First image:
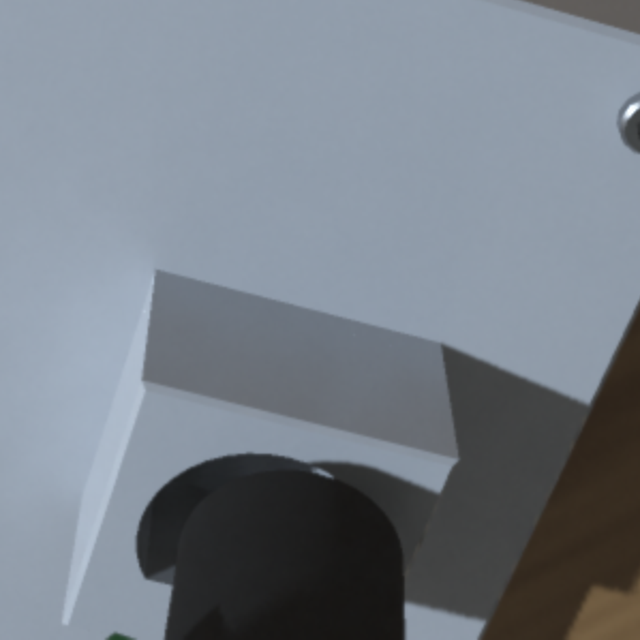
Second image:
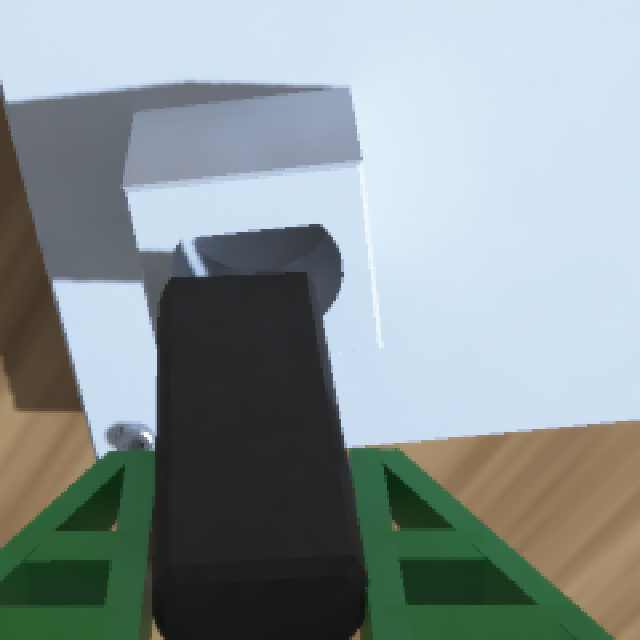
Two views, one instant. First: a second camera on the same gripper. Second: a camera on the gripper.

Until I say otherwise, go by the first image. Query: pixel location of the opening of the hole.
(254, 548)
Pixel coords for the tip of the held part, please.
(291, 552)
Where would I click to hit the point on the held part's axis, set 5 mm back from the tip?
(287, 606)
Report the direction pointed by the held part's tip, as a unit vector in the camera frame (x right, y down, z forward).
[0.06, -0.41, 0.91]
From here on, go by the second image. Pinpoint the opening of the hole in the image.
(256, 273)
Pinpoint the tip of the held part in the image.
(238, 305)
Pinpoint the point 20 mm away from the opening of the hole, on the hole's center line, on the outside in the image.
(259, 440)
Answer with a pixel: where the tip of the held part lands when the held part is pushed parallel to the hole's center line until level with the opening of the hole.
(239, 292)
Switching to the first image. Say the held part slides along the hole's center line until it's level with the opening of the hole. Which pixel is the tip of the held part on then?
(290, 532)
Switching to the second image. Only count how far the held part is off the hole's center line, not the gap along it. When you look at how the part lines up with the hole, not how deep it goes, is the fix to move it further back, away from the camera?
No
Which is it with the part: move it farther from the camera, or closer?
Move it closer to the camera, 2.2 mm.
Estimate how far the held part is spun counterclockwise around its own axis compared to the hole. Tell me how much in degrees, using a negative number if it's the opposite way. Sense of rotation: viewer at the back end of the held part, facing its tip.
-7
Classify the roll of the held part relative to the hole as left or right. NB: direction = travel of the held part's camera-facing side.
Right
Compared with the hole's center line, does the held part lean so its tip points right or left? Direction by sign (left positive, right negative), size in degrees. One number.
+3
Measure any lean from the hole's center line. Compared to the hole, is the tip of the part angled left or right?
Left.
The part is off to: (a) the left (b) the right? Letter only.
a
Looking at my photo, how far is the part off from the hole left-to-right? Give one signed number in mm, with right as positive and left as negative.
-1.7 mm
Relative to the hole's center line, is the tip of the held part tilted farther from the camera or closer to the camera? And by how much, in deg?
0 degrees
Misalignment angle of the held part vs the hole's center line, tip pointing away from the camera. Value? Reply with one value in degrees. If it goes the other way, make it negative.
0
